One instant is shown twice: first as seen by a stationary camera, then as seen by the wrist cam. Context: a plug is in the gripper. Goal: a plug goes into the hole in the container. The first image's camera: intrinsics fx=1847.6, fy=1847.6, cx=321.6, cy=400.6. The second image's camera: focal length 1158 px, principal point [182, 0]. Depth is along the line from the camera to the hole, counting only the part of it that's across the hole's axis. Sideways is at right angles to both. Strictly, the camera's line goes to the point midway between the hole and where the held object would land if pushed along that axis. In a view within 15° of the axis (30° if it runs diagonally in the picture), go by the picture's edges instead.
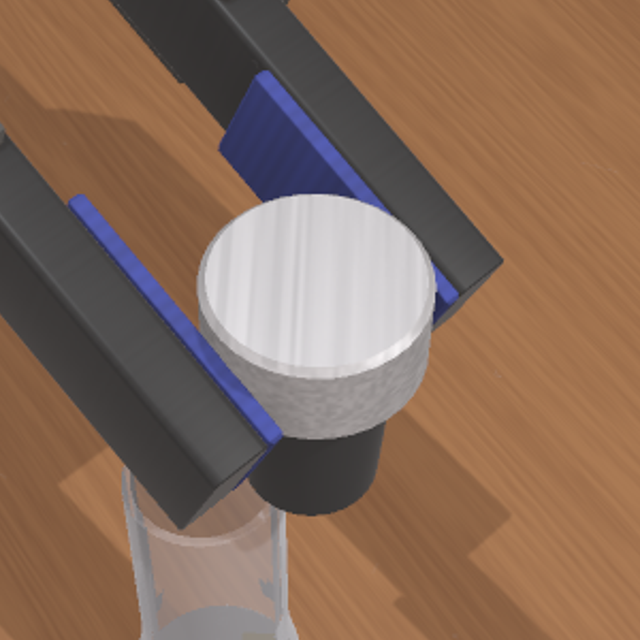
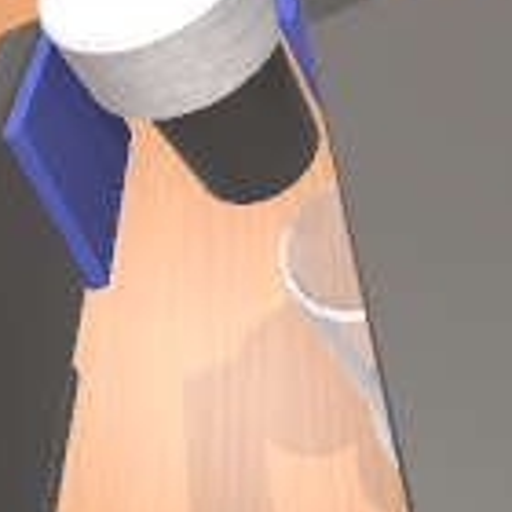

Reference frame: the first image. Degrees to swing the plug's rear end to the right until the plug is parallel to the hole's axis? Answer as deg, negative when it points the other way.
-1.4

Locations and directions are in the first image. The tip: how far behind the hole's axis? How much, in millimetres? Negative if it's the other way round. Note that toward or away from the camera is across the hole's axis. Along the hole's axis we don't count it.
-5

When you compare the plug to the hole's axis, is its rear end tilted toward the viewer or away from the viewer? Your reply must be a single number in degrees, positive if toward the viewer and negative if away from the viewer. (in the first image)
1.7

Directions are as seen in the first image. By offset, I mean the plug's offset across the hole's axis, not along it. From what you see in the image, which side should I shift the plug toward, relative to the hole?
The left

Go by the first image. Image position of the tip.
[310, 459]

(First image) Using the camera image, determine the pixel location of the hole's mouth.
[202, 476]

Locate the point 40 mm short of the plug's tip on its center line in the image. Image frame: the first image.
[316, 282]

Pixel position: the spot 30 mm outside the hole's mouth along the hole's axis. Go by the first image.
[191, 351]

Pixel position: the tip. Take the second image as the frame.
[257, 149]

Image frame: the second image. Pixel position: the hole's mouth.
[358, 241]

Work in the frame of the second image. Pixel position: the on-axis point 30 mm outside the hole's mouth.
[287, 119]

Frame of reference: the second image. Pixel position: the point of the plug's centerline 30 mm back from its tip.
[175, 15]

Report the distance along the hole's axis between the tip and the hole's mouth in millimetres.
10 mm

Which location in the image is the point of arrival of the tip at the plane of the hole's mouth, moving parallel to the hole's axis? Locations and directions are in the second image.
[281, 187]

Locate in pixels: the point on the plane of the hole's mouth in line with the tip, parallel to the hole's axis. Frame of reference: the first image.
[311, 499]

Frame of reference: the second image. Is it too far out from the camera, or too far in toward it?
Too far out from the camera, 16 mm.

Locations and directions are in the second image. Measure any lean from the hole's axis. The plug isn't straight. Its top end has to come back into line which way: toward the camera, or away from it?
toward

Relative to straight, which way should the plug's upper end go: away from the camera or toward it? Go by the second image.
Its upper end should go toward the camera.
